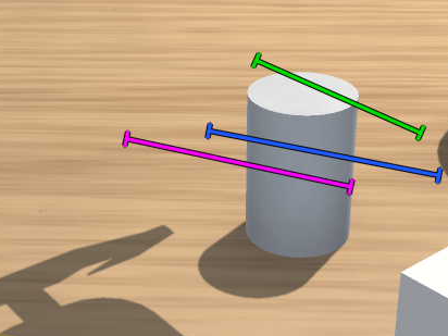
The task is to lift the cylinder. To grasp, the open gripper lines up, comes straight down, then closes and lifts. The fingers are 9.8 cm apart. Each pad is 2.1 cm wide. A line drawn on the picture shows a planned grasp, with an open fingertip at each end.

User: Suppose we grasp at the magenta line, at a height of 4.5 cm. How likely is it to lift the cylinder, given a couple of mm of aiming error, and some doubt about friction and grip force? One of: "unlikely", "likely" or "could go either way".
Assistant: unlikely
